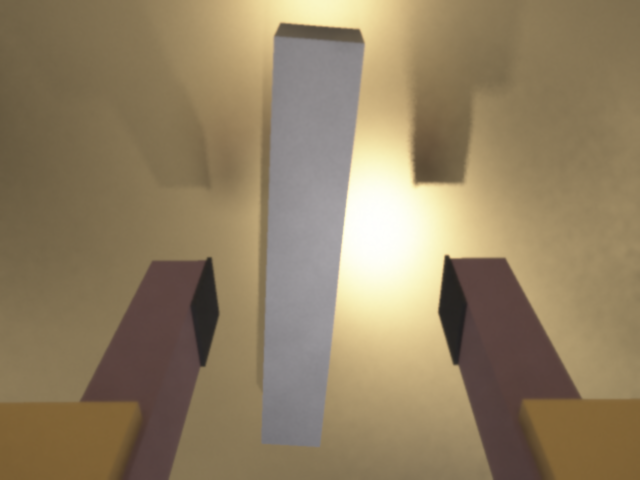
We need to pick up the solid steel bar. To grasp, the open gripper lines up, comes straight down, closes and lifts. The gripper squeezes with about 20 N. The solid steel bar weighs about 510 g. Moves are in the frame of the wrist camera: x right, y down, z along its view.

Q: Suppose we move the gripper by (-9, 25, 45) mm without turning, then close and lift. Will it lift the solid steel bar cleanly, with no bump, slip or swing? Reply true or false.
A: true

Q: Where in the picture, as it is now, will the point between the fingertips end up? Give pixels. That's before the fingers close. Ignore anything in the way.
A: (299, 345)

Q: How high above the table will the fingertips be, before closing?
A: 10 mm

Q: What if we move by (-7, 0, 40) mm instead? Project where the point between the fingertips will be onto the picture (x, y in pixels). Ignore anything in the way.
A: (307, 275)

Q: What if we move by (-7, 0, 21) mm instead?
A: (303, 279)

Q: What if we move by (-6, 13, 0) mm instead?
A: (307, 332)

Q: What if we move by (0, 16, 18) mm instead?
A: (327, 331)

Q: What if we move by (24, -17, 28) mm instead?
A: (401, 225)

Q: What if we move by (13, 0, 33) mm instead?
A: (364, 276)
